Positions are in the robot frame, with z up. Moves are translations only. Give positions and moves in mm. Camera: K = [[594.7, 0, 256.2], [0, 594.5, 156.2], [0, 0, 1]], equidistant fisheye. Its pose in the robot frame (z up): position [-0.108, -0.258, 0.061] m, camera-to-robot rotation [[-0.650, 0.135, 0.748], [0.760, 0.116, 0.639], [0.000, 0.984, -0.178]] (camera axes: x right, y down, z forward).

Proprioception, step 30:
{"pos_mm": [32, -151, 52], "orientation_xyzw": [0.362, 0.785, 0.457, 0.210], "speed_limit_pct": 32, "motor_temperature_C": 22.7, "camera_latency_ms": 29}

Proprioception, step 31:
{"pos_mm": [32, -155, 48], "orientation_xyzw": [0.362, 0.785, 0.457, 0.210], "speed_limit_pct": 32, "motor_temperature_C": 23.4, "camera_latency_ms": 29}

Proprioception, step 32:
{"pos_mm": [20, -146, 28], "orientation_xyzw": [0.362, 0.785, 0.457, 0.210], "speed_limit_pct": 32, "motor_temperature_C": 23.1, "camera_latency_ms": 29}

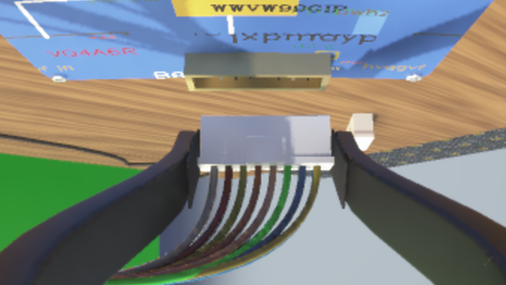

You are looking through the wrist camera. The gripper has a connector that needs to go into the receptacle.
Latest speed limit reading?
32%
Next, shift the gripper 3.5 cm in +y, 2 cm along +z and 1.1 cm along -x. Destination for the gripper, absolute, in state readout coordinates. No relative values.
[9, -111, 48]
